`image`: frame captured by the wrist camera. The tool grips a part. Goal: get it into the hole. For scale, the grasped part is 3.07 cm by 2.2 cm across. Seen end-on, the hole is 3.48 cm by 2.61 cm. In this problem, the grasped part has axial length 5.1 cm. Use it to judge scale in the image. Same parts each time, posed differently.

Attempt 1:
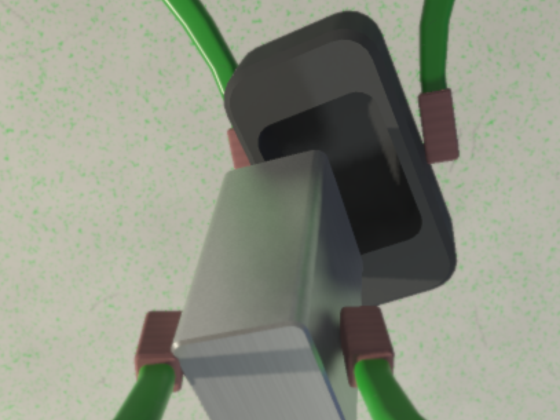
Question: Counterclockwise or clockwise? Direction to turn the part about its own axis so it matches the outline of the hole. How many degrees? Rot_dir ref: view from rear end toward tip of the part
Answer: counterclockwise, 6 deg

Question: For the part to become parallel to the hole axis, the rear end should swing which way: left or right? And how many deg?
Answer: left, 3 deg

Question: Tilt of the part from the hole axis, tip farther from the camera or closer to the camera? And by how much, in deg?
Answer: closer, 7 deg
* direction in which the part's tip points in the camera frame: [0.12, -0.63, 0.77]

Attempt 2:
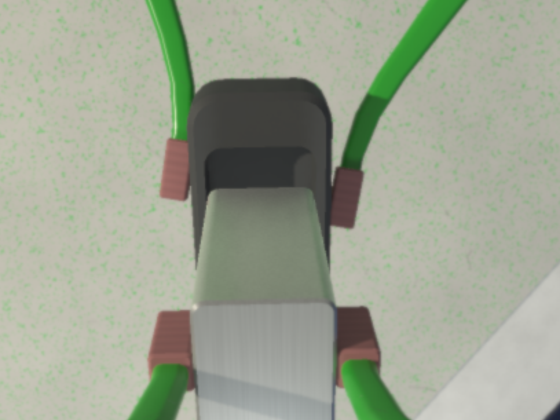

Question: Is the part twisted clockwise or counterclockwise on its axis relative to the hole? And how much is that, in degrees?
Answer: 0 deg

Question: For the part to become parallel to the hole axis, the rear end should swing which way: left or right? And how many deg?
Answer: 0 deg

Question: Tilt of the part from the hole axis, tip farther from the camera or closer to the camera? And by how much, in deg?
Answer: 0 deg
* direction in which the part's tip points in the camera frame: [-0.02, -0.44, 0.90]

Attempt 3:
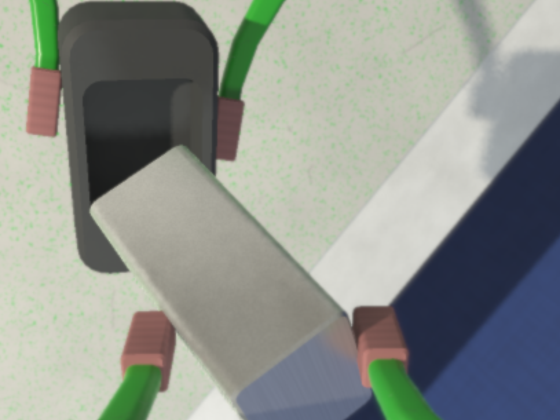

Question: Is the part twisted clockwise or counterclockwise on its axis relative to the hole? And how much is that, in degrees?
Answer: counterclockwise, 26 deg

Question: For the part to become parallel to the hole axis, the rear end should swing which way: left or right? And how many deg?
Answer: left, 16 deg

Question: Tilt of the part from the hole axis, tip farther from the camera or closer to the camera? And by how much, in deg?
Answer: closer, 14 deg
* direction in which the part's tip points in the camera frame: [-0.55, -0.60, 0.58]

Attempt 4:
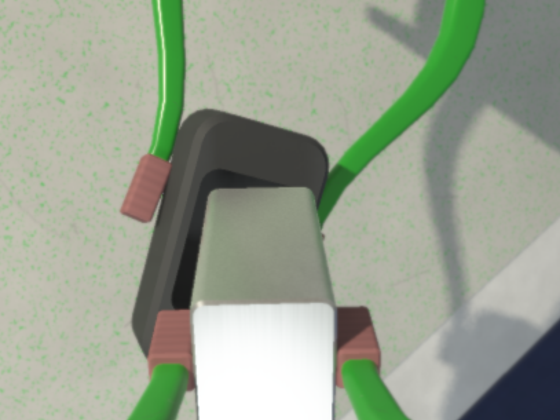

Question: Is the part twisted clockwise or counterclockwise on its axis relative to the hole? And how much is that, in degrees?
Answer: counterclockwise, 19 deg

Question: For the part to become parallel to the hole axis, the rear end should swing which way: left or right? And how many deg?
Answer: right, 17 deg

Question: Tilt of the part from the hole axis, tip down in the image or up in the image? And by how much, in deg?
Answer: up, 9 deg
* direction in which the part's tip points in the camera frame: [-0.02, -0.44, 0.90]

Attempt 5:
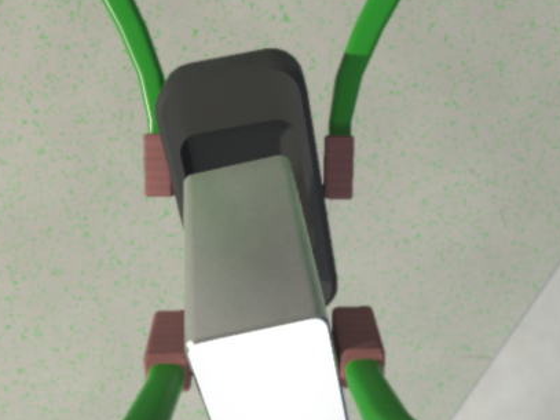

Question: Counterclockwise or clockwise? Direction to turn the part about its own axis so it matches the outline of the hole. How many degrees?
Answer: clockwise, 1 deg

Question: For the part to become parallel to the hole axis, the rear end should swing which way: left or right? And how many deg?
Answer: left, 5 deg

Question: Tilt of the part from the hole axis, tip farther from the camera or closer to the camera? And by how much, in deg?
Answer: closer, 10 deg
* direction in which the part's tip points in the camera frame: [-0.09, -0.60, 0.80]
